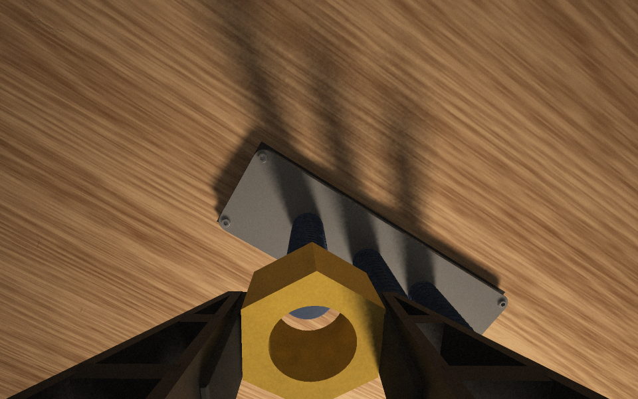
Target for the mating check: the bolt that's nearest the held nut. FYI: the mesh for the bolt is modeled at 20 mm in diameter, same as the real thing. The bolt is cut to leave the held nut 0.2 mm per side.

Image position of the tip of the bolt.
(307,296)
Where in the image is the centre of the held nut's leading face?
(309,300)
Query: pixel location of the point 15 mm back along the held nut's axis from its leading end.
(312,338)
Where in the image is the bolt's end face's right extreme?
(333,296)
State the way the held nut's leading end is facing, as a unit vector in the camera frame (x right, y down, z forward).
[-0.06, -0.22, 0.97]
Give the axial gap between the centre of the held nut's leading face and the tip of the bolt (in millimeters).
11.1 mm
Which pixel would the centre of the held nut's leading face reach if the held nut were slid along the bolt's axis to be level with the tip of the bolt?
(309,280)
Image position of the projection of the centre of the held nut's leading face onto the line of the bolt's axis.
(306,318)
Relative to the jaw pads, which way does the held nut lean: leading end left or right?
Left
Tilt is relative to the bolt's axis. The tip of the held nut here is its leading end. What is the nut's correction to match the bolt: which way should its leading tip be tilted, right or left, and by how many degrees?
Right, 2.5 degrees
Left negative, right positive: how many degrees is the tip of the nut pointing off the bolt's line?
-2.5°
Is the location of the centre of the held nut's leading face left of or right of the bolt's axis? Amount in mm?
Right, 0.8 mm
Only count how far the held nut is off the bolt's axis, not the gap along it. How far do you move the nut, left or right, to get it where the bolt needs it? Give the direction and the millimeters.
0.8 mm left
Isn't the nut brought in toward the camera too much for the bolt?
Yes
